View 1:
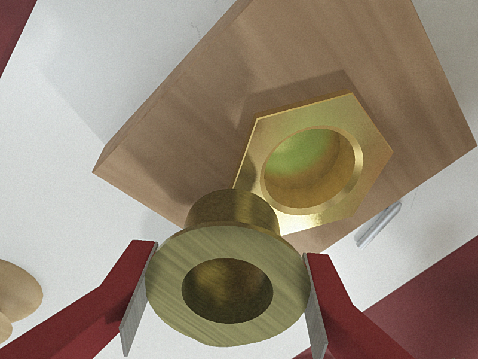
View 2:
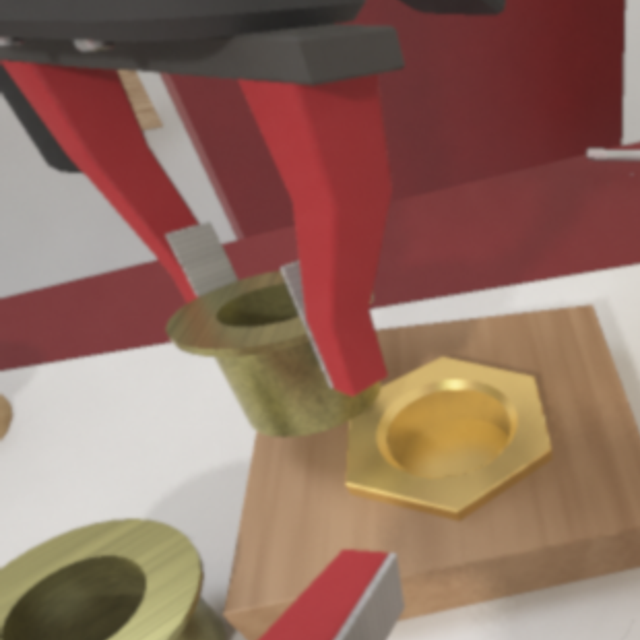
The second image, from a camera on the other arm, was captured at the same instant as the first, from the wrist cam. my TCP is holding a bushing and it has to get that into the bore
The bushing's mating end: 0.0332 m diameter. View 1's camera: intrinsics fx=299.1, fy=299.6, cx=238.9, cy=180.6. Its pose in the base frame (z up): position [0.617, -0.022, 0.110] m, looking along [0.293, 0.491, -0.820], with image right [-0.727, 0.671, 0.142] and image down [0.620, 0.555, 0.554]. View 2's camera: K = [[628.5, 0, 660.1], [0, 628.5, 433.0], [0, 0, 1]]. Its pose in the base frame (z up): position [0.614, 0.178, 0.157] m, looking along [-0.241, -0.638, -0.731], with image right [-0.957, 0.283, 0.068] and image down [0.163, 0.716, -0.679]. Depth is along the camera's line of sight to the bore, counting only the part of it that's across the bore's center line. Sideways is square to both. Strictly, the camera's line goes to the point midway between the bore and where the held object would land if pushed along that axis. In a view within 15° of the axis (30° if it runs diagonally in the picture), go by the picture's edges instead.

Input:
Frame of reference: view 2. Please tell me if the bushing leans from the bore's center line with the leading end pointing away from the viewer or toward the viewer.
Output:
Toward
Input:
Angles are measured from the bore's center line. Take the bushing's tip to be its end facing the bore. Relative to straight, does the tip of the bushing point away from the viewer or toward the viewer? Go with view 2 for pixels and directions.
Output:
toward
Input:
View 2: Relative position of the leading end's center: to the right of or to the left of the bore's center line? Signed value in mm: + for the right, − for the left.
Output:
-29.6
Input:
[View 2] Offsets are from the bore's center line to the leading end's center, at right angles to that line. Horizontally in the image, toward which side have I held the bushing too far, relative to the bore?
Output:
The left.
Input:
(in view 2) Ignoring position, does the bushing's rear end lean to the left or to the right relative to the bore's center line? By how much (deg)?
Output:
0°
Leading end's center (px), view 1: (232, 229)
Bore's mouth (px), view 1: (311, 174)
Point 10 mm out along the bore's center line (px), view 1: (322, 191)
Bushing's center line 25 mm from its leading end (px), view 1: (228, 284)
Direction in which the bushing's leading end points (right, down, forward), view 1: [0.03, -0.47, 0.88]
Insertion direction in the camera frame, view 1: [-0.14, -0.55, 0.82]
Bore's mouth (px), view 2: (448, 425)
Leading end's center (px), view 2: (316, 399)
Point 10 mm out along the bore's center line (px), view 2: (441, 399)
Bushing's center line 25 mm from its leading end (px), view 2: (279, 315)
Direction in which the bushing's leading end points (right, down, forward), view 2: [0.03, 0.80, 0.60]
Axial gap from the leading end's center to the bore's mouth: 8.0 mm
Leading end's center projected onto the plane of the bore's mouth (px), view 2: (325, 420)
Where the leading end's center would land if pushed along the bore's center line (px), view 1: (229, 215)
